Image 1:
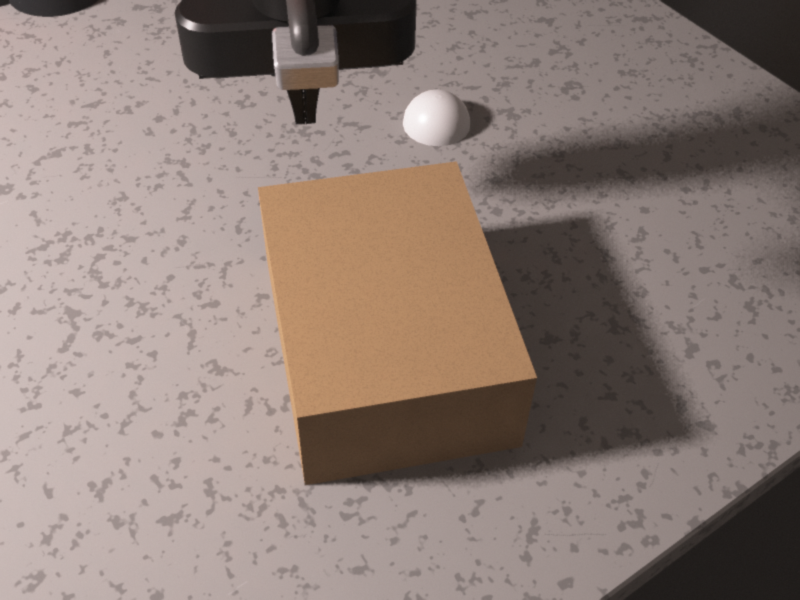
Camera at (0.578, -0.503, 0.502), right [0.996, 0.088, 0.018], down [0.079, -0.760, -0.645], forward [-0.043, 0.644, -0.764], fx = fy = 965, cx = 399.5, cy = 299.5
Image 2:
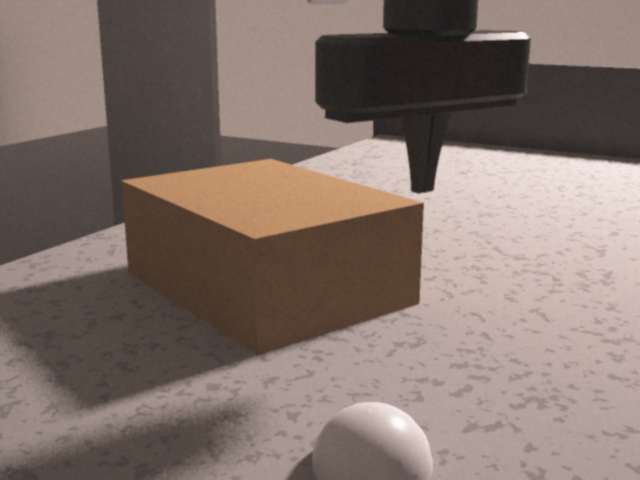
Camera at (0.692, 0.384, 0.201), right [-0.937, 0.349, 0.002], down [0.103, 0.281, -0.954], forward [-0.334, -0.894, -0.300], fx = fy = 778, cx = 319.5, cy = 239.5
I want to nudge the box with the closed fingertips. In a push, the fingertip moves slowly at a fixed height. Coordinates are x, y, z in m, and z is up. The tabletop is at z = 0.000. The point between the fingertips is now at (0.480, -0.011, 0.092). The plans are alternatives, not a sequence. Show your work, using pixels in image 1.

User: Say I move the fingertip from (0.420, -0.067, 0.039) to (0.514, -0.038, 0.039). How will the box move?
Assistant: Center of mass: (385, 312)
Path: (207, 231) to (353, 211)
Looking along the push, its line passes 0.089 m left of the center of mass.
Pushing on the left turns it clockwise.
Answer: It slides, and turns clockwise by about 25° (seen from above).

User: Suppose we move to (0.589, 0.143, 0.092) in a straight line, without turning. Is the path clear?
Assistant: Path of the gripper's tip: (305, 121) to (480, 0)
Height above the table: 0.092 m to 0.092 m
Nothing is in the way.
Answer: Yes
